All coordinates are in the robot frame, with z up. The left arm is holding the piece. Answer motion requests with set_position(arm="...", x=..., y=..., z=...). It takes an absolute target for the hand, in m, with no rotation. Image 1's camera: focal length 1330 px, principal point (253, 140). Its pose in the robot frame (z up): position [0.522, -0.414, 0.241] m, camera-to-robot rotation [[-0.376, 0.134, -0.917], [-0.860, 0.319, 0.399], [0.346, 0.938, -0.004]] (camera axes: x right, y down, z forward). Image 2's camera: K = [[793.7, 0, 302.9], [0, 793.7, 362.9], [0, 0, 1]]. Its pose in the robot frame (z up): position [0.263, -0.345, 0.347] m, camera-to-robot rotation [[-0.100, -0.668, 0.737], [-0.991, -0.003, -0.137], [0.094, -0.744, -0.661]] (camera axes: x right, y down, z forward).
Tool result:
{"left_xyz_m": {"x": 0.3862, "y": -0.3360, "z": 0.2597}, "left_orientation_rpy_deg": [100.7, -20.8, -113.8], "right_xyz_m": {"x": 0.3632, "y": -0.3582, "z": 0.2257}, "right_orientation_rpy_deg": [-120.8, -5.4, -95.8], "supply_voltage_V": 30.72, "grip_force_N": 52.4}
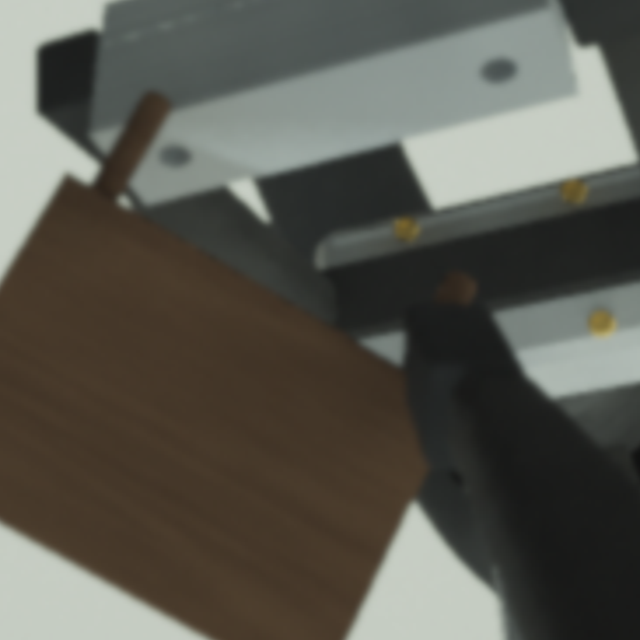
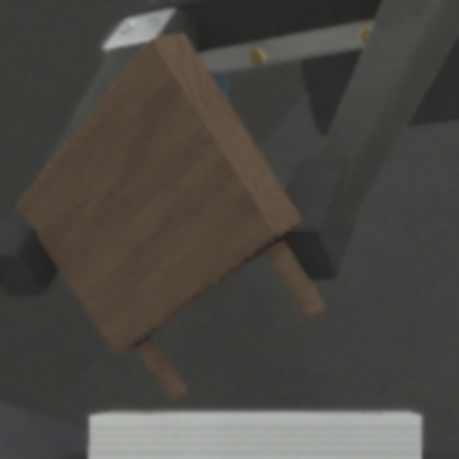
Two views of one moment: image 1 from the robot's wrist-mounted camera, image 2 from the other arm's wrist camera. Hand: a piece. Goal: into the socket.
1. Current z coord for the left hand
0.2597 m
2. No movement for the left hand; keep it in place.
set_position(arm="left", x=0.3862, y=-0.3360, z=0.2597)
